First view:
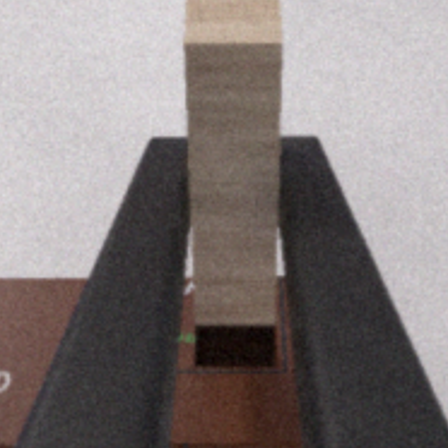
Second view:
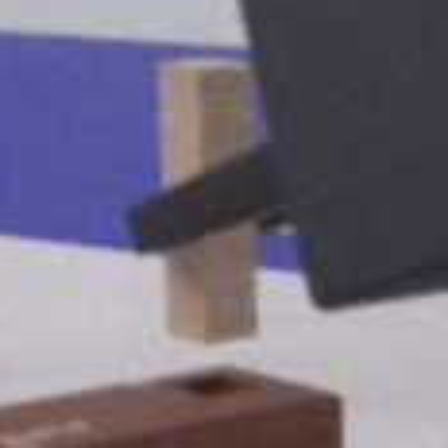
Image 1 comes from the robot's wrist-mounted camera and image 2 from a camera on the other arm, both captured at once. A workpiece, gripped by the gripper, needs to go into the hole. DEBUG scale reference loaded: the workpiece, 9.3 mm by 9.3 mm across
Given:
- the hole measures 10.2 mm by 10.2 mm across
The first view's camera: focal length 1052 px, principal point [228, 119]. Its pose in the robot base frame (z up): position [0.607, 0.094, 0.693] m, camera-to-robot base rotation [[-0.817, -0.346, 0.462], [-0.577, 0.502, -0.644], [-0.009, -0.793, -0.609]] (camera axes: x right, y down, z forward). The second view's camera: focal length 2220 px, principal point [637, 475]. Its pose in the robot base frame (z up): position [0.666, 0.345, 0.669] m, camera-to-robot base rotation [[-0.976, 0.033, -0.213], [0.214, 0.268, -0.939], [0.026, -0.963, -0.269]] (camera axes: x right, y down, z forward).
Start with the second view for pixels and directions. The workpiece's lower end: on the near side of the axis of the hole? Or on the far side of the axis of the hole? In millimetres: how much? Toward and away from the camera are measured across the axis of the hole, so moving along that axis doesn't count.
0 mm
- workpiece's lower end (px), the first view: [234, 294]
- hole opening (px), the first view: [235, 335]
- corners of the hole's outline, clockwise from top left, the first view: [195, 304], [275, 304], [278, 367], [193, 367]
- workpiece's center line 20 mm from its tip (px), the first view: [234, 167]
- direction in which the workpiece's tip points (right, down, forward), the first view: [0.01, 0.79, 0.61]
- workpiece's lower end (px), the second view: [212, 336]
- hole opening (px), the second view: [213, 385]
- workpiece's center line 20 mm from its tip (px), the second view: [209, 199]
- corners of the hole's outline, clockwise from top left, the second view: [164, 384], [220, 374], [263, 386], [207, 397]
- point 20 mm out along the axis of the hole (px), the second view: [210, 250]
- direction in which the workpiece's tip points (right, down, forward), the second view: [-0.03, 0.96, 0.27]
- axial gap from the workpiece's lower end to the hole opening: 7 mm
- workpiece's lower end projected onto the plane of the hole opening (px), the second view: [213, 385]
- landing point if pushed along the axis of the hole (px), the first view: [235, 335]
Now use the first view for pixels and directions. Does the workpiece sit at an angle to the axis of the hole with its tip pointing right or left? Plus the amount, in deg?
0°
